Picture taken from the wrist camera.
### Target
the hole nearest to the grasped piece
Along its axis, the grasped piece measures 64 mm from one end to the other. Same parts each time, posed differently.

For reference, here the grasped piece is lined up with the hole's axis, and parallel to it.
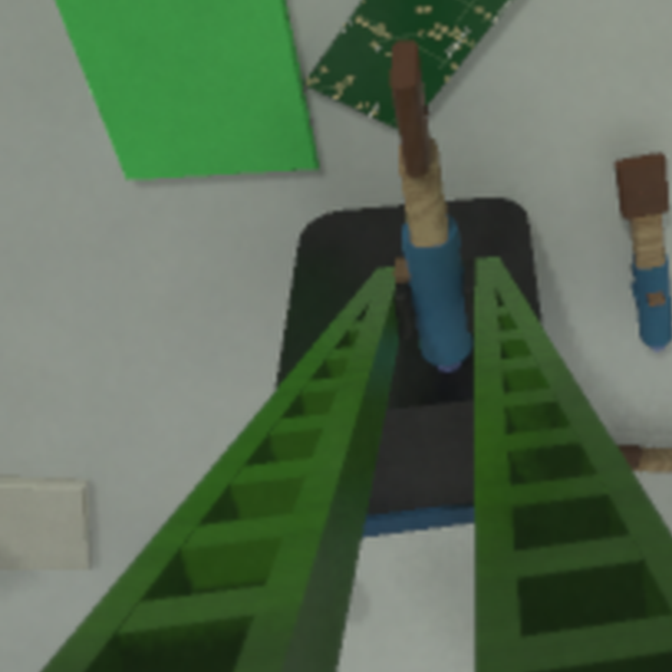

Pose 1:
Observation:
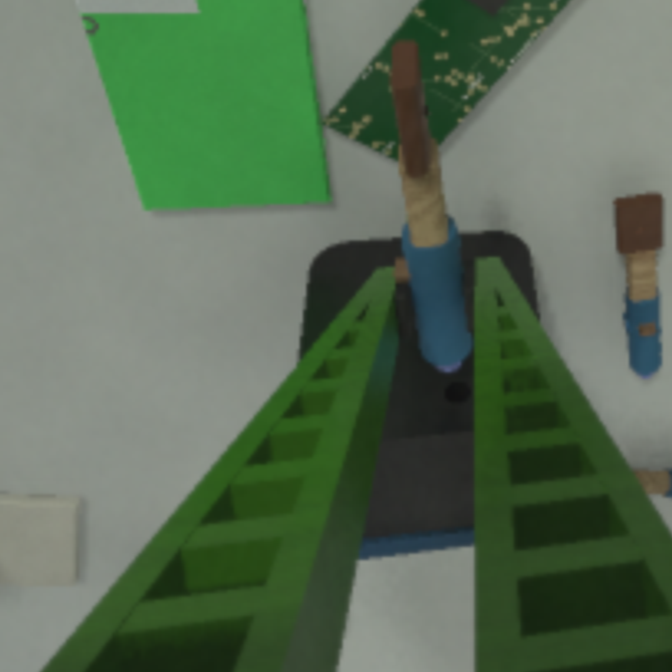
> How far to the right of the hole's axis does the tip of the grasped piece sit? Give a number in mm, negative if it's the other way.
-1.1
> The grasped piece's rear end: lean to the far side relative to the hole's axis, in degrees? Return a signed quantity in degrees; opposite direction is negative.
0
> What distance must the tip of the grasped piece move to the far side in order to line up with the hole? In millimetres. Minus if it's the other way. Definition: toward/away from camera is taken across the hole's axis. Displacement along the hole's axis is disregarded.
0.9

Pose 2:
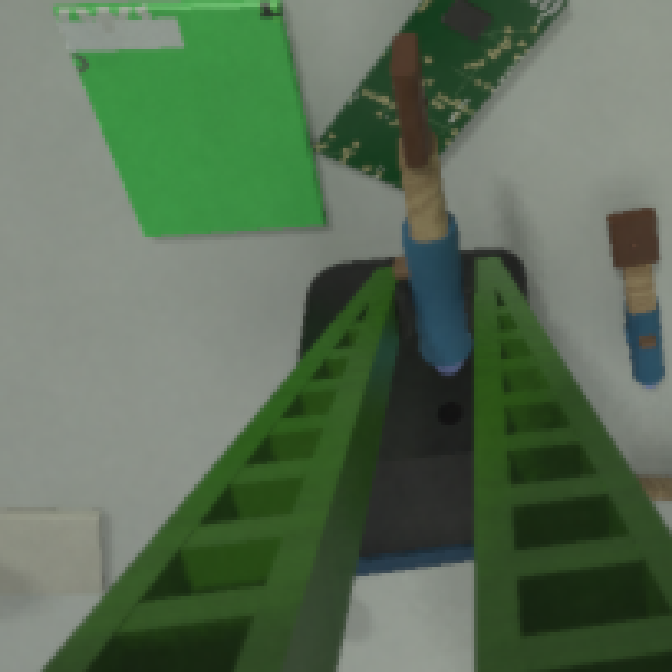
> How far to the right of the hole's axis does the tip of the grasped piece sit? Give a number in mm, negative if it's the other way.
1.2
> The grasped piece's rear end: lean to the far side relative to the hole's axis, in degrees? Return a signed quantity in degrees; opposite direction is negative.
2
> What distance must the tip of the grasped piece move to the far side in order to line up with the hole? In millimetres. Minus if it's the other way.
0.6

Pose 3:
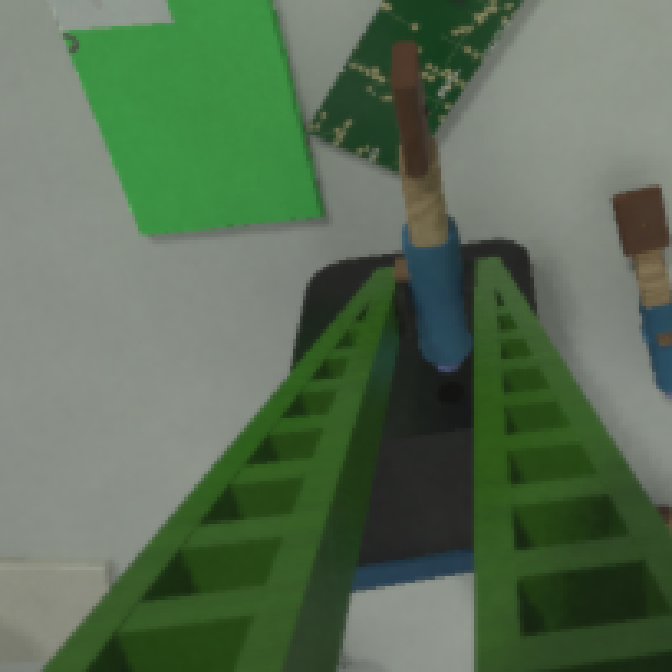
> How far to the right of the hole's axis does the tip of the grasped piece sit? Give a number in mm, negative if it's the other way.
1.0
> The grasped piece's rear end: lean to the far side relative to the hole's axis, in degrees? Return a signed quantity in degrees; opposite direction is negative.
-8
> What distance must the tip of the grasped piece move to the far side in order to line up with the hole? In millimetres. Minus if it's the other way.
-2.3

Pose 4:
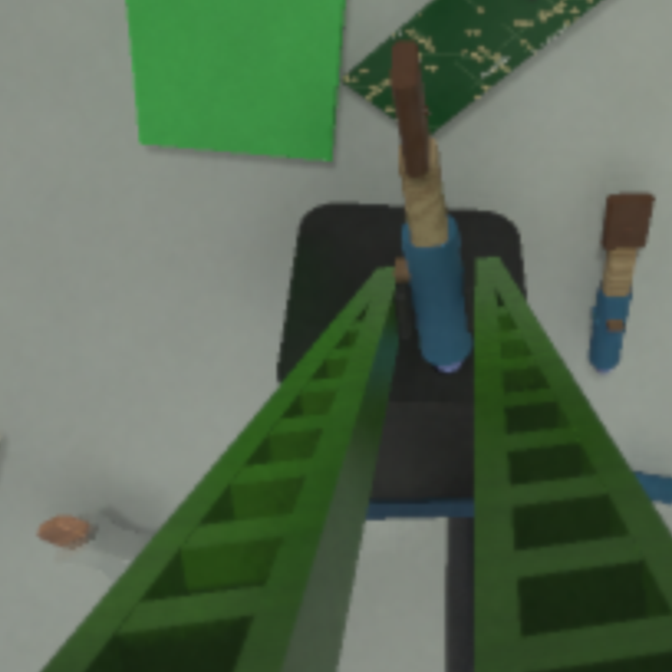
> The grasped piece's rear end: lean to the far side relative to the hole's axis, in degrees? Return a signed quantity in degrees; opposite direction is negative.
-1
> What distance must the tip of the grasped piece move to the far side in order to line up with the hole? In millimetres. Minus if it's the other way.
5.4

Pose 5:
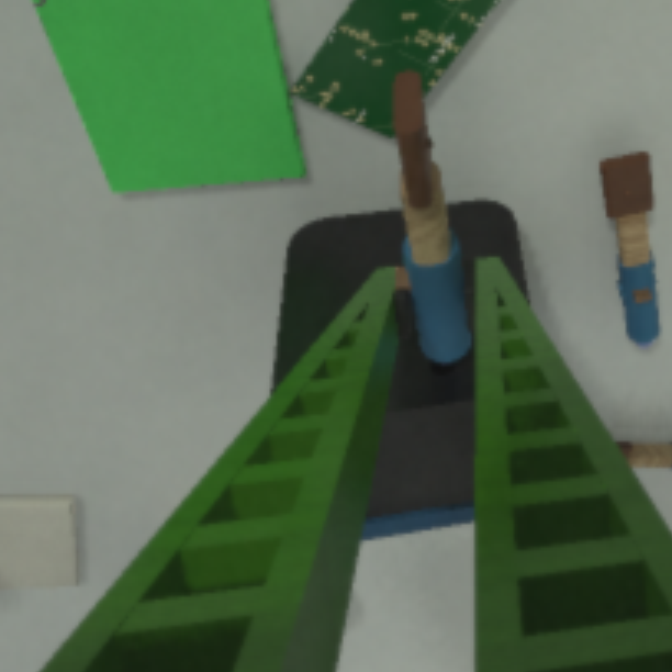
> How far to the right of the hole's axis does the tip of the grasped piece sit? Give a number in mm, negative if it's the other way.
1.2
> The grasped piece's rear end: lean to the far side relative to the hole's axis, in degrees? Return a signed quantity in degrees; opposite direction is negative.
-8
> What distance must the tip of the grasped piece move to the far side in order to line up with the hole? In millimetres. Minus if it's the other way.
-1.0

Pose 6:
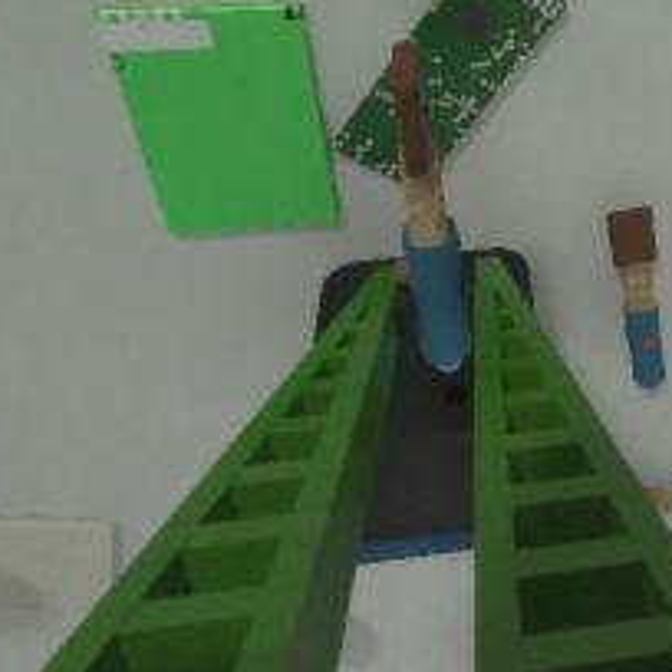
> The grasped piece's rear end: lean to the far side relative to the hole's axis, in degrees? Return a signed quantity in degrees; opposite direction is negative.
-4
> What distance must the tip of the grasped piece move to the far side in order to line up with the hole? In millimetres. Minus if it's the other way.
7.9

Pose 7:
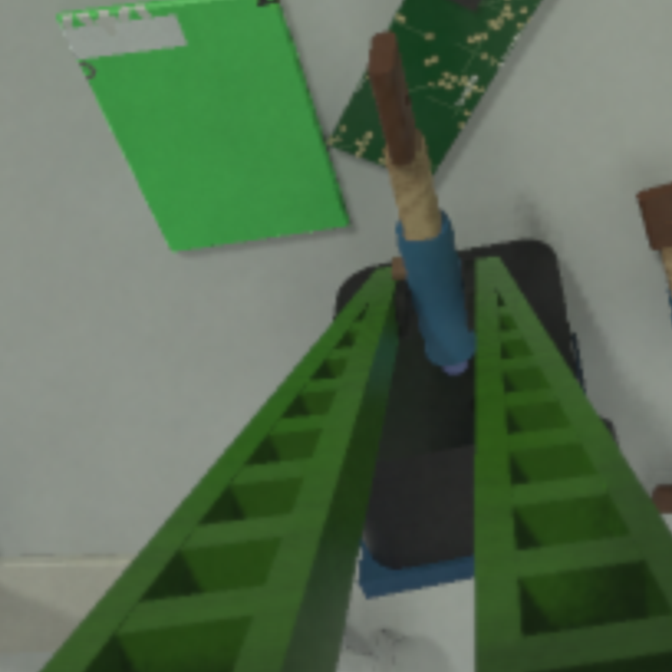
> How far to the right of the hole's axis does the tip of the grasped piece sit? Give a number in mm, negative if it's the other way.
-2.7
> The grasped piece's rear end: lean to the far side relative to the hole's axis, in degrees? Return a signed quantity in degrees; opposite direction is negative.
-2
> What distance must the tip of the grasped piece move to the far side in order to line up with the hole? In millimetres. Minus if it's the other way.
-3.6
